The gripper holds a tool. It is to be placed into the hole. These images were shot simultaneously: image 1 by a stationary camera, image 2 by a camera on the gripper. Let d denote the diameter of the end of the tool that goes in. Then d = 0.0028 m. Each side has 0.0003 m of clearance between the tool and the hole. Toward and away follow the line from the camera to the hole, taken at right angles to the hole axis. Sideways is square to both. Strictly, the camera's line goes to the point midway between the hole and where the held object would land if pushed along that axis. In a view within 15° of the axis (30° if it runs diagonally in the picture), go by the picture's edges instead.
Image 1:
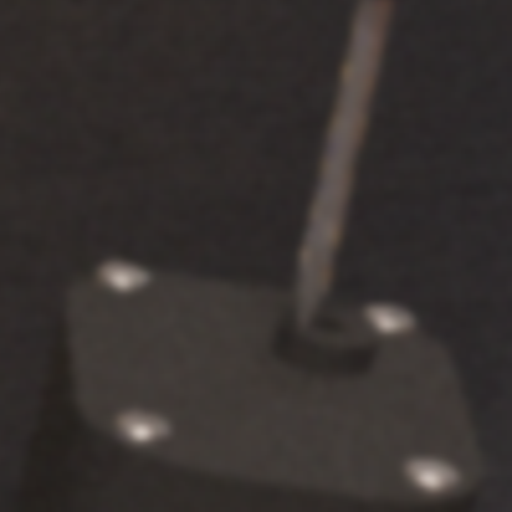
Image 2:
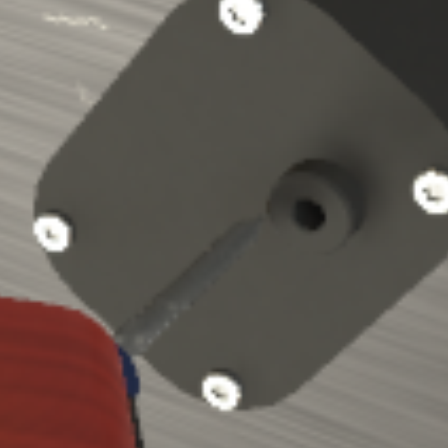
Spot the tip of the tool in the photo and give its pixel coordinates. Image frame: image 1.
(300, 332)
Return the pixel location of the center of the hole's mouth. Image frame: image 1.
(330, 324)
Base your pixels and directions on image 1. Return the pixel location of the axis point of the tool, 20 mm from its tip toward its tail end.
(346, 131)
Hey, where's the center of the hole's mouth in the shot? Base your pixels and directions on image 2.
(308, 215)
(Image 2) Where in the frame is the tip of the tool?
(261, 217)
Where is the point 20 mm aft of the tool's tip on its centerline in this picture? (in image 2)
(174, 299)
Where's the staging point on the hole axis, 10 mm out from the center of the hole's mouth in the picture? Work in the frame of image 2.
(265, 261)
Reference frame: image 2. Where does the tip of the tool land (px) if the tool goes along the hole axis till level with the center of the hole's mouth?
(262, 216)
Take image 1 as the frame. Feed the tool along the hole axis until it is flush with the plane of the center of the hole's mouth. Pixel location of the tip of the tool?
(300, 334)
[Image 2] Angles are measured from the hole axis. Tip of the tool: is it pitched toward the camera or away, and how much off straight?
Away, 4°
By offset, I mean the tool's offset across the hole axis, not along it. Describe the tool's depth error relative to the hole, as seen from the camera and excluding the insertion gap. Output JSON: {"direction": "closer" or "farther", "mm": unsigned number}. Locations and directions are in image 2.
{"direction": "farther", "mm": 4}
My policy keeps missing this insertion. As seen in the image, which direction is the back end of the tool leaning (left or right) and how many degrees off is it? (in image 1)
Left, 2 degrees
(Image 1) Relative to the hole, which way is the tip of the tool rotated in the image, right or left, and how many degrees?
Right, 2 degrees
